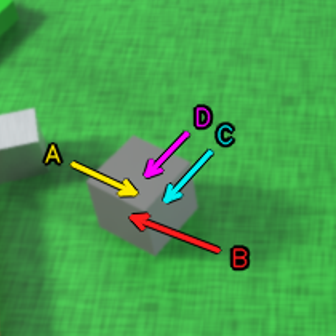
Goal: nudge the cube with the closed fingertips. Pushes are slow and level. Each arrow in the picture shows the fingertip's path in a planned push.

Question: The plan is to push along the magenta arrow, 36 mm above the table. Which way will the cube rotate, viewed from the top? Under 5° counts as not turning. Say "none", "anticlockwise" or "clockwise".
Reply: none
